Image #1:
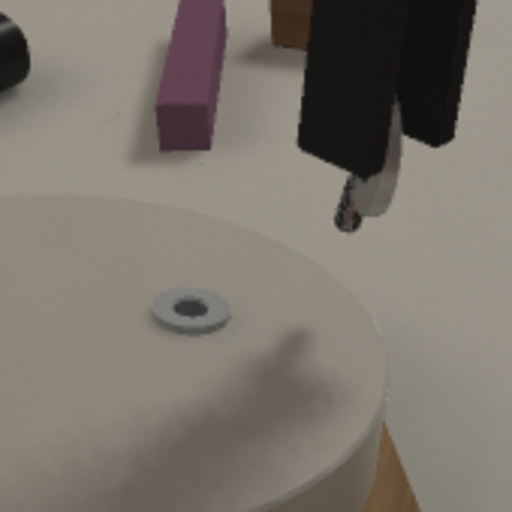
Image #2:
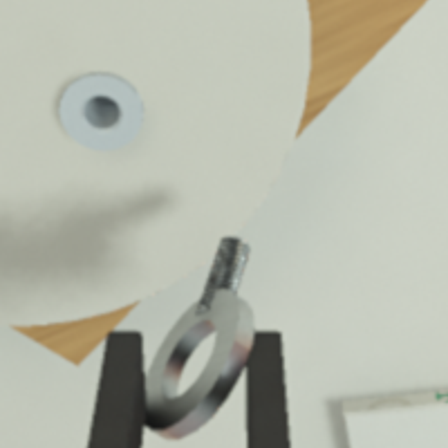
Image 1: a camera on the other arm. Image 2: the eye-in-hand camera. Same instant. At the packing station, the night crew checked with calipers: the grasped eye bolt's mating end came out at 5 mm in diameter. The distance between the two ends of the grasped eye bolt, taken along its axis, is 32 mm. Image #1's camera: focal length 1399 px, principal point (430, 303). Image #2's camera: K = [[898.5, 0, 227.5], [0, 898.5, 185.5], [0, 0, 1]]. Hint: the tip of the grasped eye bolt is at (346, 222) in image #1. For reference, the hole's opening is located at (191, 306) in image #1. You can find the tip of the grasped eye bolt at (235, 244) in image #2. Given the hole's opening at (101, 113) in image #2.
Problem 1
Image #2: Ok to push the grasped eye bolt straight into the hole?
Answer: Not yet. Swing the grasped eye bolt's rear end 12.8° right and 24.5° closer to the camera, pivoting on its tip. Move the grasped eye bolt 23.2 mm left and 11.9 mm closer to the camera. Then push it straight in.
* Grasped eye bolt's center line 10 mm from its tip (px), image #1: (359, 187)
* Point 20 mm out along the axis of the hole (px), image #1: (197, 201)
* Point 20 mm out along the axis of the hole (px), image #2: (84, 174)
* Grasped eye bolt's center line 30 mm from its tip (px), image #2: (176, 424)
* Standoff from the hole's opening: 15.3 mm
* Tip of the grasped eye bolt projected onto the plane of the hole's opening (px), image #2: (234, 194)
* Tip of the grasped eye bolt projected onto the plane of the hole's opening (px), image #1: (337, 299)
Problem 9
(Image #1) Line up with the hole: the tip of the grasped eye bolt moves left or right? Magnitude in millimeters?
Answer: Left, 25.0 mm
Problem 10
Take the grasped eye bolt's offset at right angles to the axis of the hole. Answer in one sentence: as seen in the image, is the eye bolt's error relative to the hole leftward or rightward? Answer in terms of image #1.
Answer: Its error is rightward.
